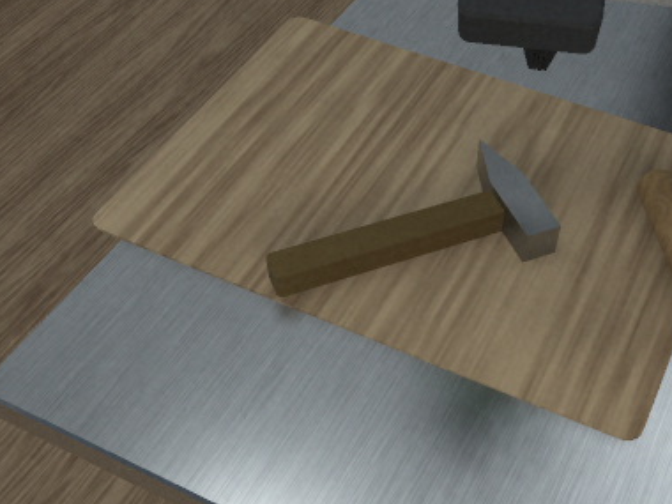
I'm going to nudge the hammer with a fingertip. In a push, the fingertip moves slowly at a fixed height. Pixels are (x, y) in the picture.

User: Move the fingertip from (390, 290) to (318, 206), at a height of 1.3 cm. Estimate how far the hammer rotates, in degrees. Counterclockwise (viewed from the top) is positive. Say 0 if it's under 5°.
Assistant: -27
